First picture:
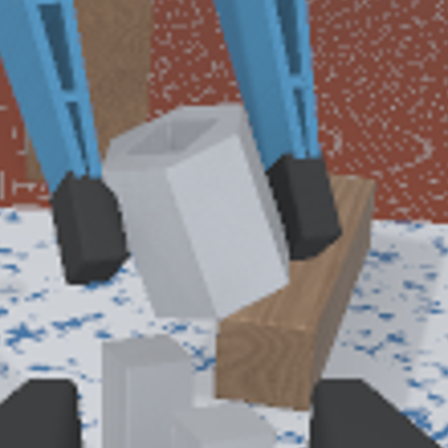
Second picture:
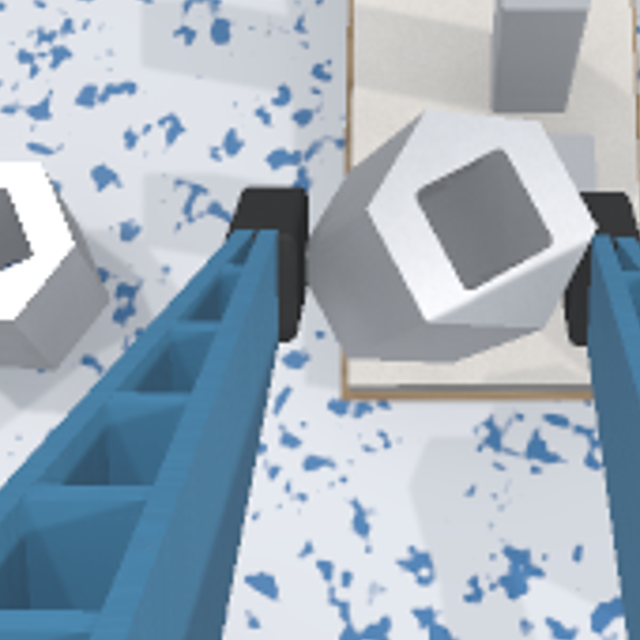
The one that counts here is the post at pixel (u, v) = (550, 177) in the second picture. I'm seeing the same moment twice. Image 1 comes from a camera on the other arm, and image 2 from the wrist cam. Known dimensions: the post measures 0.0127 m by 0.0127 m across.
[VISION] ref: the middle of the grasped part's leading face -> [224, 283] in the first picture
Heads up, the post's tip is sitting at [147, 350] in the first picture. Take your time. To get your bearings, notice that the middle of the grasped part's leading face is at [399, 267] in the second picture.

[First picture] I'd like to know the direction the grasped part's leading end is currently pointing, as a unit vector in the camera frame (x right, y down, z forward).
[0.31, 0.85, 0.43]
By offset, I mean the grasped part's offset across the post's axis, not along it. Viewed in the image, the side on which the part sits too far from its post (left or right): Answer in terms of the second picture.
Left
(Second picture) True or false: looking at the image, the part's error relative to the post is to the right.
False
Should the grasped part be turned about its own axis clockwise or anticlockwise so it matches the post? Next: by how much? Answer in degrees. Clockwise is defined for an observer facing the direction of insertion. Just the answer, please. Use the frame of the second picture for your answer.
31 degrees clockwise
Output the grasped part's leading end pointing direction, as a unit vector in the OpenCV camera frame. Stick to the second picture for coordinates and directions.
[-0.36, 0.27, 0.89]
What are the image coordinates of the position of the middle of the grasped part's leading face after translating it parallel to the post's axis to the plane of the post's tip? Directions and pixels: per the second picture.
[399, 276]
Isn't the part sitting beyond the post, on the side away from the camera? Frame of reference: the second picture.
No
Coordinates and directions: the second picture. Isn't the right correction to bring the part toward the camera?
No
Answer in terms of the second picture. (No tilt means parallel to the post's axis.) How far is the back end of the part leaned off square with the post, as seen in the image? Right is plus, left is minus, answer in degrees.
21°
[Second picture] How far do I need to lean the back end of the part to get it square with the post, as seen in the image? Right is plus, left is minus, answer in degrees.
-21°
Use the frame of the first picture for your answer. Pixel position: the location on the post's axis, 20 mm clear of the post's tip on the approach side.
[149, 239]
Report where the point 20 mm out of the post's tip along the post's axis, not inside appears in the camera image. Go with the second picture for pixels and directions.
[561, 132]
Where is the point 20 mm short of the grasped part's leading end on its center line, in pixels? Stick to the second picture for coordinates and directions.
[453, 236]
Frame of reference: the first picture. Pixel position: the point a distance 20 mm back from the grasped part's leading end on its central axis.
[190, 187]
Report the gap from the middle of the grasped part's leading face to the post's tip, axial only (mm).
5
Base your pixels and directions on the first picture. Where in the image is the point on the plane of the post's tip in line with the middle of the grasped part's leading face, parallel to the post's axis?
[223, 309]
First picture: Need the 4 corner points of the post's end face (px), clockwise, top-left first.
[100, 342], [167, 333], [196, 358], [126, 368]
